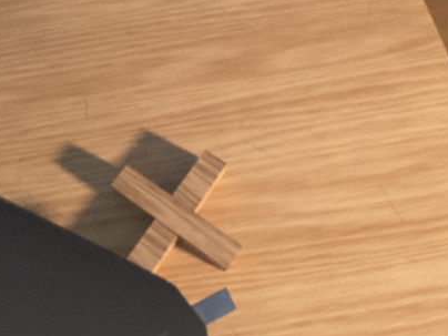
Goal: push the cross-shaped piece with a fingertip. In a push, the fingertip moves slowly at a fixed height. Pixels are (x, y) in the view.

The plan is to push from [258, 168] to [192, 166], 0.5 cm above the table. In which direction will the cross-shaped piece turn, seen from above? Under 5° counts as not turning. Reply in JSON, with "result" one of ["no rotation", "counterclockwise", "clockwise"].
{"result": "counterclockwise"}
